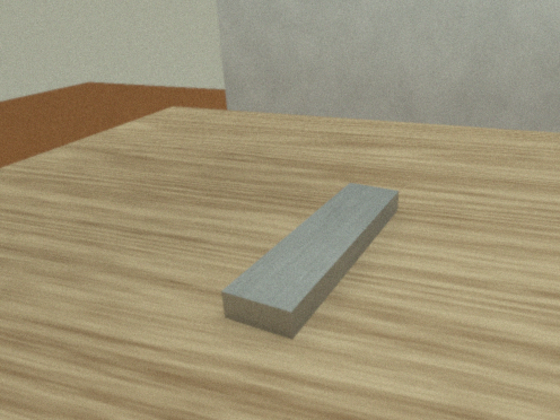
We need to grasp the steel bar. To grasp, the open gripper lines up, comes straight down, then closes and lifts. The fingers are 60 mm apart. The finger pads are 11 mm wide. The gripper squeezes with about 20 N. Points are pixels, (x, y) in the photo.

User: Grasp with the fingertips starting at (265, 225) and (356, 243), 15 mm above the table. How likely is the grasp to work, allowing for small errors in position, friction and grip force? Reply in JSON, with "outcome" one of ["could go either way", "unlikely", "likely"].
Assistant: {"outcome": "could go either way"}
